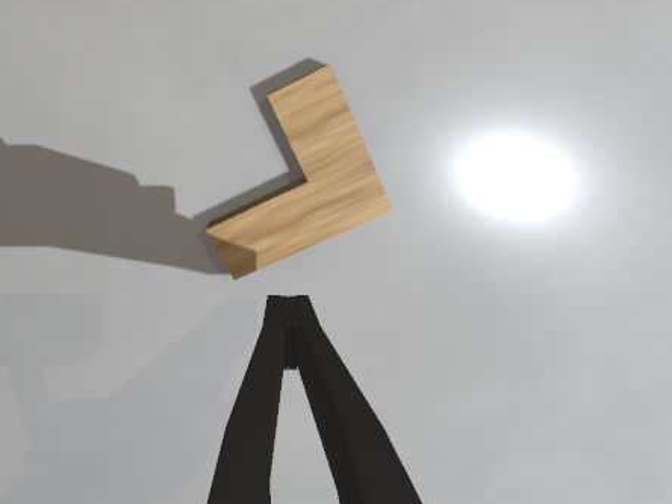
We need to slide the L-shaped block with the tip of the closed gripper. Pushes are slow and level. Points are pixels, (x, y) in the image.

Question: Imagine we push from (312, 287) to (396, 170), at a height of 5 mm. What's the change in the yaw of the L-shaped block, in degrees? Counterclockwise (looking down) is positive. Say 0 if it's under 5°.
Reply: 21

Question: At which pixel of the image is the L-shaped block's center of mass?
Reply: (303, 185)

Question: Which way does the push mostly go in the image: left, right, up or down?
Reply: up
